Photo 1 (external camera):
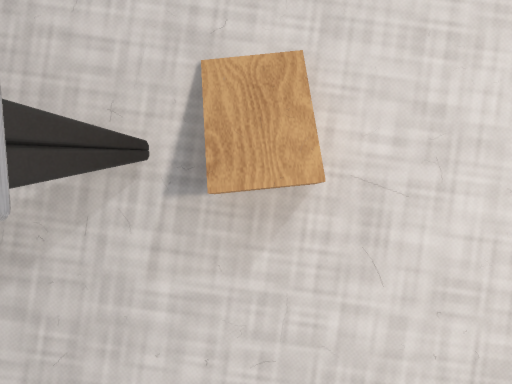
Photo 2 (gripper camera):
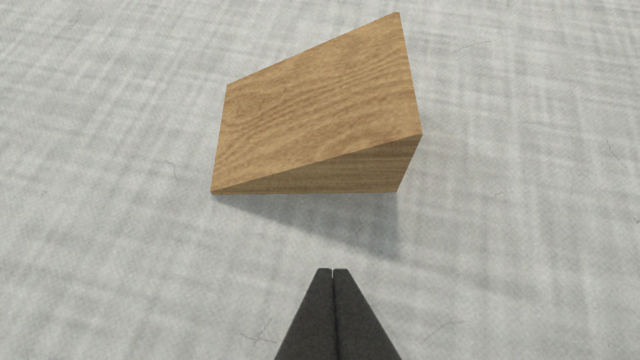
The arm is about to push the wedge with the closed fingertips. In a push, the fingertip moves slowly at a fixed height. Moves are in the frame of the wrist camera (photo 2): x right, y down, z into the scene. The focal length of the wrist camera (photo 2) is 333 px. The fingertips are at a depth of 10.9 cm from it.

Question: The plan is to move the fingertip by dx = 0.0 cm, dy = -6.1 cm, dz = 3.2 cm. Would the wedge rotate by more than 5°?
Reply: No

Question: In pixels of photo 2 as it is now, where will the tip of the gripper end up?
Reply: (328, 115)

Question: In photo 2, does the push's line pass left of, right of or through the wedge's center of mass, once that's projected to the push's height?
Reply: Through it
